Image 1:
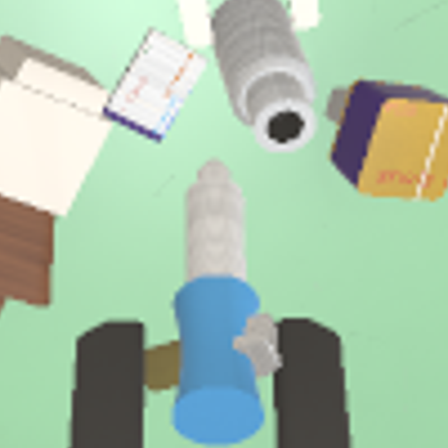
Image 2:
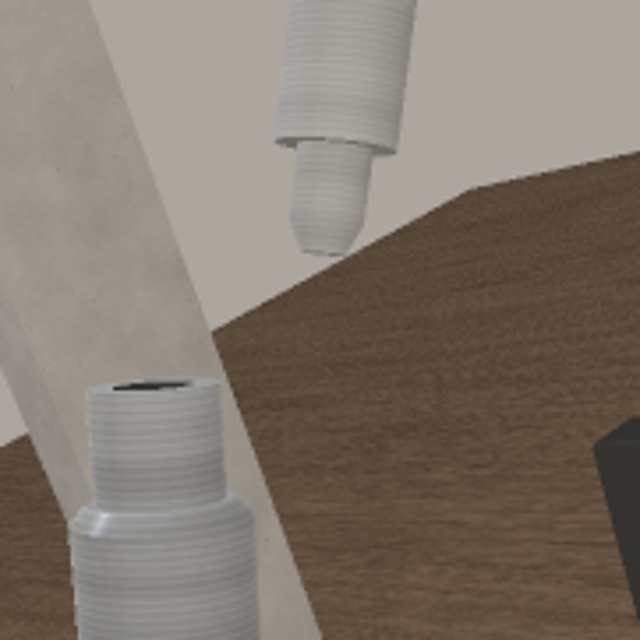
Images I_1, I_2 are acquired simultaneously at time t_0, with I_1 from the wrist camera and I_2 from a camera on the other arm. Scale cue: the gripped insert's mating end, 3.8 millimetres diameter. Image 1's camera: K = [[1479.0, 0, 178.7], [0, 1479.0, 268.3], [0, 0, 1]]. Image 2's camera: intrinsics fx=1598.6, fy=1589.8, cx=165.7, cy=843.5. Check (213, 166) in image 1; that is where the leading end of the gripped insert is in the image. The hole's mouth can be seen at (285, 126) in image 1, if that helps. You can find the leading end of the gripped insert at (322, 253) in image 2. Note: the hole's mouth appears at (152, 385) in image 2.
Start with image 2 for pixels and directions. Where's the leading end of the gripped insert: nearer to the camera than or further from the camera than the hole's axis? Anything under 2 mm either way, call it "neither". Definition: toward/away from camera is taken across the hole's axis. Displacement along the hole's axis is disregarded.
neither

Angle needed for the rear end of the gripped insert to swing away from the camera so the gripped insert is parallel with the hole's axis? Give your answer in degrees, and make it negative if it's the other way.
-5

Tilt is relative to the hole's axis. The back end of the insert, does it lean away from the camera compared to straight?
Yes

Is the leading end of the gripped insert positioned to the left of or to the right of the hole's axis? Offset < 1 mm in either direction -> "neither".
right

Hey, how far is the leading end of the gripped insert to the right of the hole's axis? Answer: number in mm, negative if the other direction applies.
9.1

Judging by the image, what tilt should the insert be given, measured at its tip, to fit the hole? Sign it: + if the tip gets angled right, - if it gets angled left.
9°

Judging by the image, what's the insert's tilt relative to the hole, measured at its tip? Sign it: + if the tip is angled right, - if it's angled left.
-9°

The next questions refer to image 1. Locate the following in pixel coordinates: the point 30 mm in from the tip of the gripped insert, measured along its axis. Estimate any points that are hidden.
(217, 373)

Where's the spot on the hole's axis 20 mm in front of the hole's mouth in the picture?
(323, 232)

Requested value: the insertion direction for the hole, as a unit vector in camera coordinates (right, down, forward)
[-0.14, -0.62, 0.77]

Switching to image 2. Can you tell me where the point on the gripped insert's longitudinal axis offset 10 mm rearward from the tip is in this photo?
(348, 37)

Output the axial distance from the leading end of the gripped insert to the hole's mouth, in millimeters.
6.0 mm

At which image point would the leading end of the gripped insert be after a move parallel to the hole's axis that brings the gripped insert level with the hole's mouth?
(326, 376)

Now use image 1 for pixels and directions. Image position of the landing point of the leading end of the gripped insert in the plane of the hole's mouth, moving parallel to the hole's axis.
(205, 136)

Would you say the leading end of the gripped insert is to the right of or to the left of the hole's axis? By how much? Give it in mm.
left, 8.9 mm

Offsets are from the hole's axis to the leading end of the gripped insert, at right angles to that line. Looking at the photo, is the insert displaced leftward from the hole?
Yes
